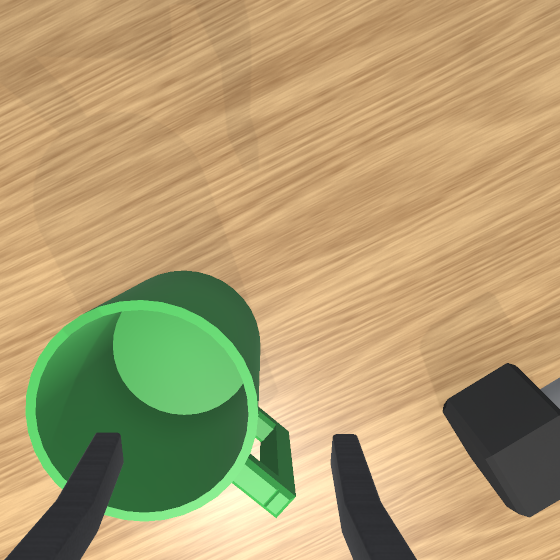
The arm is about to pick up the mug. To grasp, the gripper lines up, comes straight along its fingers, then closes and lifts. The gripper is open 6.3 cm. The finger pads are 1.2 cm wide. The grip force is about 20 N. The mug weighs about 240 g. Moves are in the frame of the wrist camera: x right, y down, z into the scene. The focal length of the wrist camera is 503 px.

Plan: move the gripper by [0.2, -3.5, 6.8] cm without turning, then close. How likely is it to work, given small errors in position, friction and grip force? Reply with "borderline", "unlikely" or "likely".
likely
